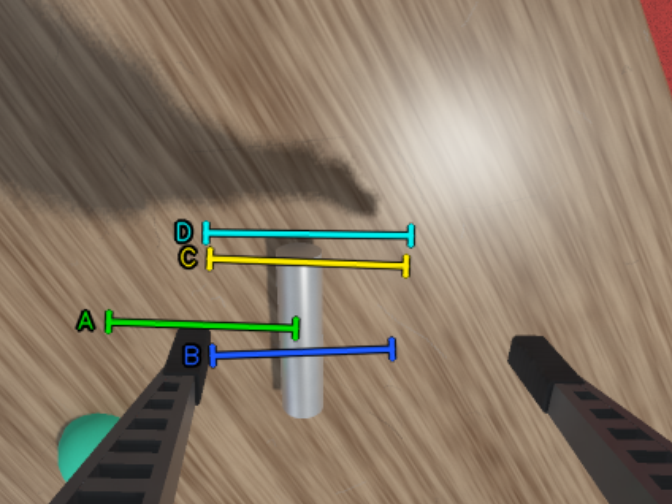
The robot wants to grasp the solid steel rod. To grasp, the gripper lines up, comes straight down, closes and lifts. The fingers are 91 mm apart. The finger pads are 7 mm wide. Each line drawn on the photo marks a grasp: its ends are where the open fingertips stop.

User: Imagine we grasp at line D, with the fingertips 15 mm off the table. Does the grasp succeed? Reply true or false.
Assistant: false
